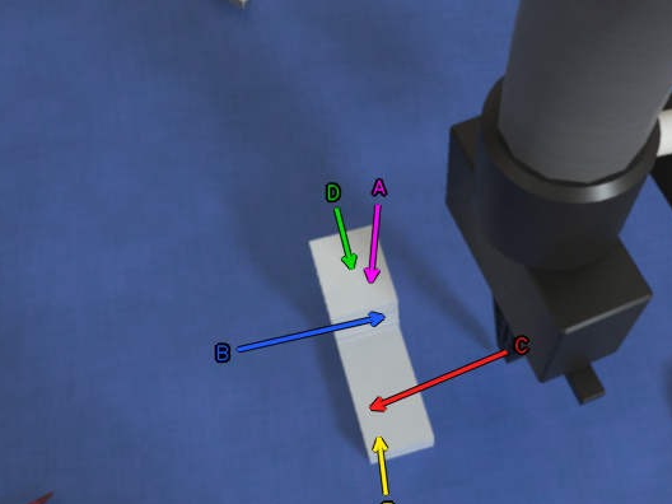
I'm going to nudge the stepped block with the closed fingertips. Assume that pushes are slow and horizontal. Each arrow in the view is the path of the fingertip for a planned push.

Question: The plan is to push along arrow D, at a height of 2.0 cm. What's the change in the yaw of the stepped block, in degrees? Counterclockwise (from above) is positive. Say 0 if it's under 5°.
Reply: 0
